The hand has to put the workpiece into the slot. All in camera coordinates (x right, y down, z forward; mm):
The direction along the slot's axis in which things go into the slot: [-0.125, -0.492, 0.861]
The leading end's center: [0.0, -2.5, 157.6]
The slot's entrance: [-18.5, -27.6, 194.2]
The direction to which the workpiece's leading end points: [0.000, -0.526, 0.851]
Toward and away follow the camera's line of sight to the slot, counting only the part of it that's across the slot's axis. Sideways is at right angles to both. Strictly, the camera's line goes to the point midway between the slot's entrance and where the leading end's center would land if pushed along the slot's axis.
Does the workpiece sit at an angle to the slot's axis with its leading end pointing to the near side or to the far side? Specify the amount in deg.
near side, 1°
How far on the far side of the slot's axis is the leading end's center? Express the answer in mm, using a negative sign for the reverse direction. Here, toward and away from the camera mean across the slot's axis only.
5
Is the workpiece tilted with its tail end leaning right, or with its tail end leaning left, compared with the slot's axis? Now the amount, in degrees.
left, 7°
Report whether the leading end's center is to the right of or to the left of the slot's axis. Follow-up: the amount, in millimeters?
right, 12 mm
